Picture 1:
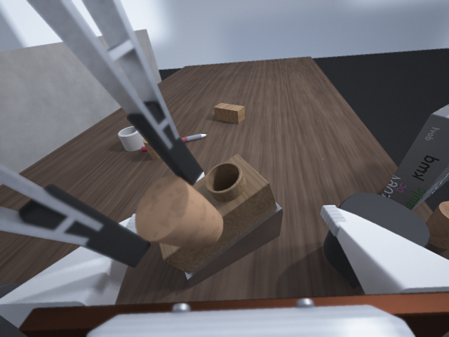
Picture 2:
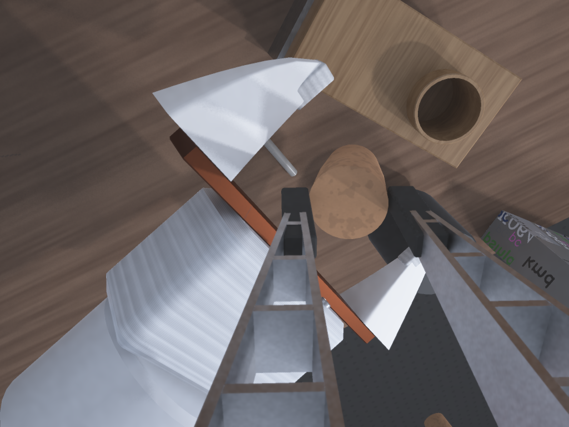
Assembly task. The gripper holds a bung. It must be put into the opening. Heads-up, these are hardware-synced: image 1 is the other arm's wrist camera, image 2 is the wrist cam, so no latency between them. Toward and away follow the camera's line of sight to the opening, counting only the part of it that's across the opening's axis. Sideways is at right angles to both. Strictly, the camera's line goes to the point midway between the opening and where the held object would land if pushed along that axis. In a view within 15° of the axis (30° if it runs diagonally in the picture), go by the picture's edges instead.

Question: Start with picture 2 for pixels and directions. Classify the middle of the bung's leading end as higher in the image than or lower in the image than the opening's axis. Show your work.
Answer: Leading end at (352, 170), opening at (449, 110)
Gap along the axis ≈ 13.3 mm
Pushed straight in, it lands at (347, 158)
Its miss has a component of 48.3 px toward the bottom of the picture
Scale that way ≈ 2.52 px/mm
Offset = 48.3 / 2.52 = 19.2 mm
So: Lower

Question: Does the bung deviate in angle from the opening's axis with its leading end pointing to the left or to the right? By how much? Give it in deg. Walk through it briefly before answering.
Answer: Leading end at (352, 170)
30 mm back along its center line: (348, 201)
If it were straight, that would be at (366, 202)
The difference has a component of 17.9 px to the left
At about 3.16 px/mm, that's 17.9 / 3.16 = 5.7 mm
Its tail end leans asin(5.7 / 30) = 11° that way, so its leading end points to the right
So: Right, 11°
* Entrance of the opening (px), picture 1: (222, 176)
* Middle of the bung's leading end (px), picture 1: (205, 227)
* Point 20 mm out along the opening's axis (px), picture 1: (210, 156)
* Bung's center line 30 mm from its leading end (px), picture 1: (163, 207)
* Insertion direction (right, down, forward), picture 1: [0.35, 0.64, 0.69]
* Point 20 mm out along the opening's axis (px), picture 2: (468, 123)
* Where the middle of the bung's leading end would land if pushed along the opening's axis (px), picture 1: (215, 237)
